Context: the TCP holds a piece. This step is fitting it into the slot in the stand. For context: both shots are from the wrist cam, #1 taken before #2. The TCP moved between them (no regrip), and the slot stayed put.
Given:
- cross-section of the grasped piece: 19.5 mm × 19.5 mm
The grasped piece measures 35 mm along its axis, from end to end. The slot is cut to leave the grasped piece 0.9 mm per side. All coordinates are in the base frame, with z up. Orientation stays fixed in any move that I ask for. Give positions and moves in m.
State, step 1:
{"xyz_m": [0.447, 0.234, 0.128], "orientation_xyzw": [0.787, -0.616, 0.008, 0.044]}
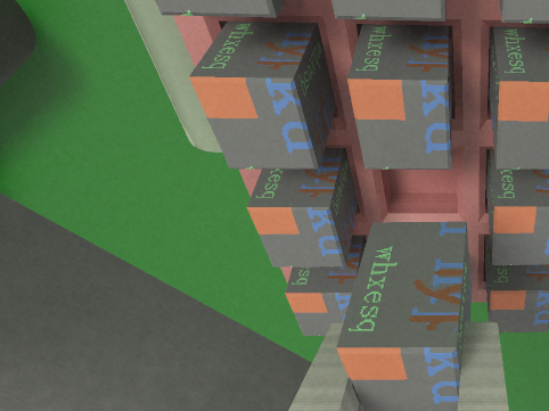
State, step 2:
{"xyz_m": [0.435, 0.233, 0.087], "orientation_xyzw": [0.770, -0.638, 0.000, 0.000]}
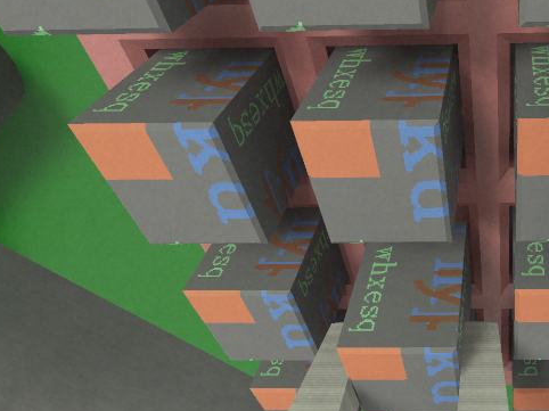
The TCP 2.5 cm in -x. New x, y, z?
[0.410, 0.233, 0.087]
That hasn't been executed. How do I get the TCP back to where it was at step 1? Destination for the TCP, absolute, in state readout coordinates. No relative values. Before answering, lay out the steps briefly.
Now at [0.435, 0.233, 0.087]
Move by [0.012, 0.001, 0.041]
x: 0.435 + 0.012 = 0.447
y: 0.233 + 0.001 = 0.234
z: 0.087 + 0.041 = 0.128
Answer: [0.447, 0.234, 0.128]
